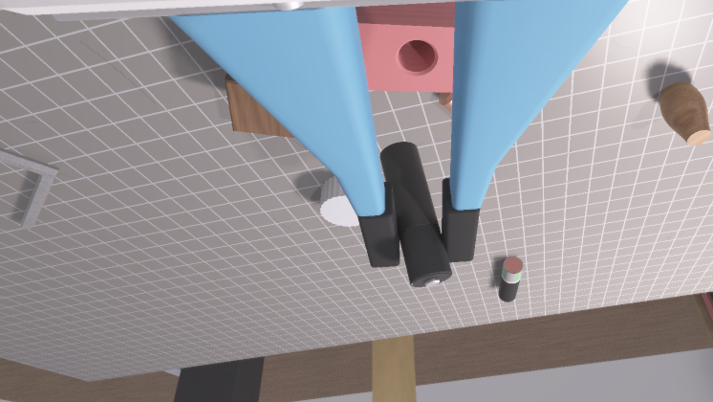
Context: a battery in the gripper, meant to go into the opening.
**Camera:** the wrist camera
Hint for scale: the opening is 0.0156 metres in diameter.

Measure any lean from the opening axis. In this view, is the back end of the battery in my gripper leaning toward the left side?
No
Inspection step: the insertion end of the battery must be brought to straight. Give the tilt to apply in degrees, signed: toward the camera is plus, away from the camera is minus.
-11°
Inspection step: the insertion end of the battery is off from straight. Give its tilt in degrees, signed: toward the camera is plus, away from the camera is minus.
11°
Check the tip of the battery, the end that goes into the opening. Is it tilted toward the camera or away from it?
Toward the camera
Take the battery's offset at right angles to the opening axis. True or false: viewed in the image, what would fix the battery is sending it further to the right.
True
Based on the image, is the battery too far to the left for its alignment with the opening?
Yes
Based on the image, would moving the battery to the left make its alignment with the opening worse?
Yes
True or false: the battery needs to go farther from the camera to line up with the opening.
False
